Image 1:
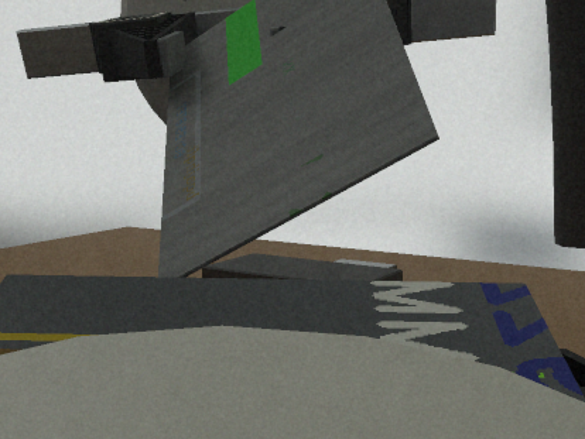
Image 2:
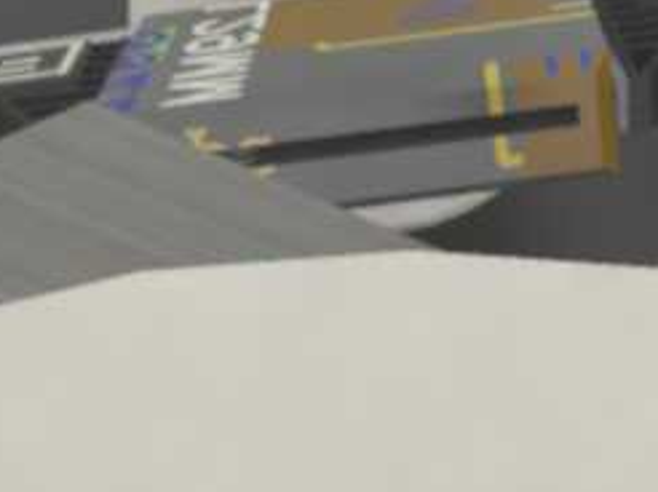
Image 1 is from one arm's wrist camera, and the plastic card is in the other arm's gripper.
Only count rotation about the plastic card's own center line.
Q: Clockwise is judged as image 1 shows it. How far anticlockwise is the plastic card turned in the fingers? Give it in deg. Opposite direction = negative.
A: 25
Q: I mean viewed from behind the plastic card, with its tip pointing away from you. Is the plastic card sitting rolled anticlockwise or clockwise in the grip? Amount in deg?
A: clockwise, 25°
